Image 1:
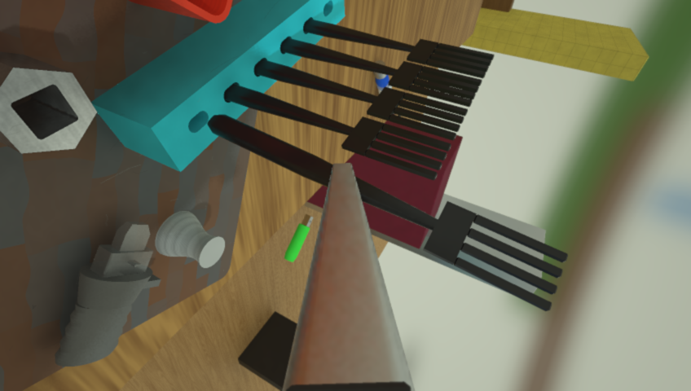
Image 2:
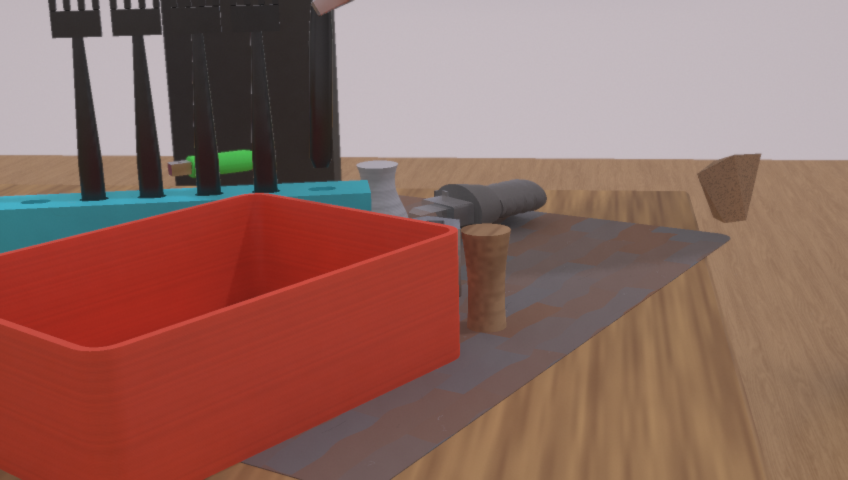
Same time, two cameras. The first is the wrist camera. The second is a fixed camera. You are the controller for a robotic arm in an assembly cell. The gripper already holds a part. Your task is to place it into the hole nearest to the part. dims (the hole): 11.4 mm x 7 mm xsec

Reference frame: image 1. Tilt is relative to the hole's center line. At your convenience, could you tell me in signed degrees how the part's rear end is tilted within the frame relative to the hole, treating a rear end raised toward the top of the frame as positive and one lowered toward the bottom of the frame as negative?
-4°
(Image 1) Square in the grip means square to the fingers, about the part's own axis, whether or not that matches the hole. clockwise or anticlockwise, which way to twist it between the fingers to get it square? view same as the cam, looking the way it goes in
clockwise
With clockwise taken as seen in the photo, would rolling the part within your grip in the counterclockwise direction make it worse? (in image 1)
Yes
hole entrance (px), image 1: (198, 121)
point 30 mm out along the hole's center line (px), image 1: (253, 142)
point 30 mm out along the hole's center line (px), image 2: (318, 114)
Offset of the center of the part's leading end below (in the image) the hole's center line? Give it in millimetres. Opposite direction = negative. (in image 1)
-2
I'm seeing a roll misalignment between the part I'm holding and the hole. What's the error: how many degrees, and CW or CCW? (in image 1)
11° CCW
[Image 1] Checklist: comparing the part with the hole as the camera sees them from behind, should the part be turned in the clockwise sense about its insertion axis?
Yes
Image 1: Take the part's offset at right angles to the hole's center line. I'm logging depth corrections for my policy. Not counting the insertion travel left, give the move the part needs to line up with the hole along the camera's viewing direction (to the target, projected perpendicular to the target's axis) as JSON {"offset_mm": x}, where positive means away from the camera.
{"offset_mm": 3}
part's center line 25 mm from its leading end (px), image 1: (259, 142)
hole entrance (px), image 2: (322, 188)
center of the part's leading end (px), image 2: (320, 167)
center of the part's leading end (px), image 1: (212, 120)
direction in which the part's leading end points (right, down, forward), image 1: [-0.86, -0.41, 0.30]
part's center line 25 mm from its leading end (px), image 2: (320, 104)
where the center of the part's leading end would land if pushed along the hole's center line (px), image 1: (195, 114)
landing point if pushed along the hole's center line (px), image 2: (322, 190)
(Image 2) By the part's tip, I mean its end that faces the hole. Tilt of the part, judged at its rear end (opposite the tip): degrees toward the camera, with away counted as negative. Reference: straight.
-3°
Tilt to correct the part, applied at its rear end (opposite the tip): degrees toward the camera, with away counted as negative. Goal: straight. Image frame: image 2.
3°
